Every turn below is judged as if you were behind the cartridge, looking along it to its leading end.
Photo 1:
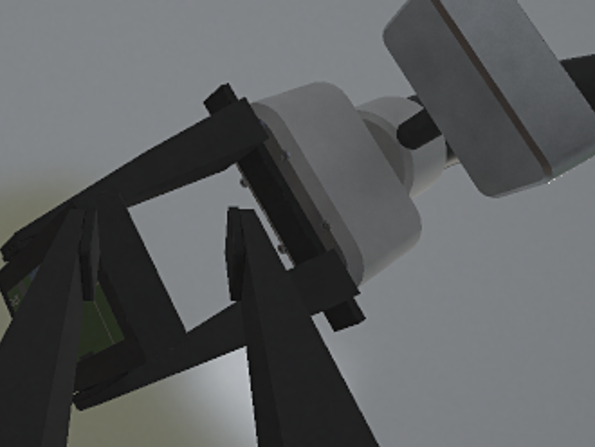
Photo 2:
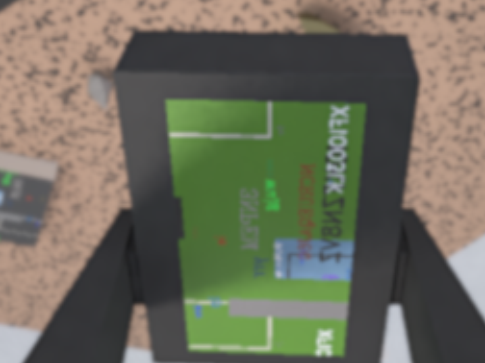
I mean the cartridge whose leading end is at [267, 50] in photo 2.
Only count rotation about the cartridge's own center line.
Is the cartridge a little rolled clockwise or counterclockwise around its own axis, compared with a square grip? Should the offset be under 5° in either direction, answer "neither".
neither
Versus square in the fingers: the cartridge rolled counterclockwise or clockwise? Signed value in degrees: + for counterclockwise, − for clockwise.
2
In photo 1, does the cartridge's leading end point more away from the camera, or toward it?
Toward
